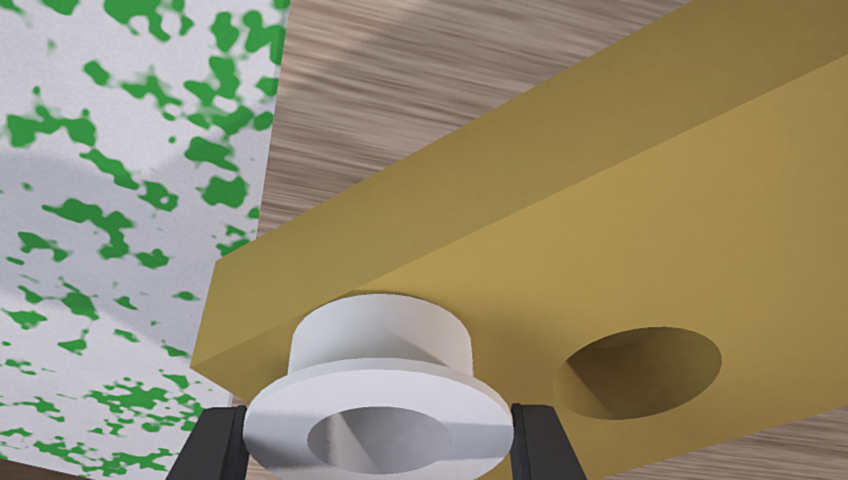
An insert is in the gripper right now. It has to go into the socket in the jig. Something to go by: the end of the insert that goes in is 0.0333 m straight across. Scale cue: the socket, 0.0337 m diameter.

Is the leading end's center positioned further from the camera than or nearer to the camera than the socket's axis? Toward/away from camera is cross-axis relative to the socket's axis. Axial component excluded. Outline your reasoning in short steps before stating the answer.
Leading end at (382, 350), socket at (636, 377)
Gap along the axis ≈ 0.6 mm
Pushed straight in, it lands at (382, 347)
Its miss has a component of 62.6 px nearer to the camera
Scale that way ≈ 2.9 px/mm
Offset = 62.6 / 2.9 = 21.6 mm
Answer: nearer
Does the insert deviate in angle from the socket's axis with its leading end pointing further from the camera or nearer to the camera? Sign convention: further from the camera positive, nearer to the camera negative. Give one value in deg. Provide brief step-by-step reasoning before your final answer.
Leading end at (382, 350)
10 mm back along its center line: (380, 397)
If it were straight, that would be at (381, 396)
The difference has a component of 0.6 px further from the camera
At about 3.22 px/mm, that's 0.6 / 3.22 = 0.2 mm
Its back end leans asin(0.2 / 10) = 1° that way, so its leading end points nearer to the camera
Answer: -1
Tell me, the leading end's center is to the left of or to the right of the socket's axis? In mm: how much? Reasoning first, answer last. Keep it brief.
Leading end at (382, 350), socket at (636, 377)
Gap along the axis ≈ 0.6 mm
Pushed straight in, it lands at (382, 347)
Its miss has a component of 246.3 px to the left
Scale that way ≈ 5.15 px/mm
Offset = 246.3 / 5.15 = 47.8 mm
Answer: 47.8 mm left
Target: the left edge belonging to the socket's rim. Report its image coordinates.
(553, 387)
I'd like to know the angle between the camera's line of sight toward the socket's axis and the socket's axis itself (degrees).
59
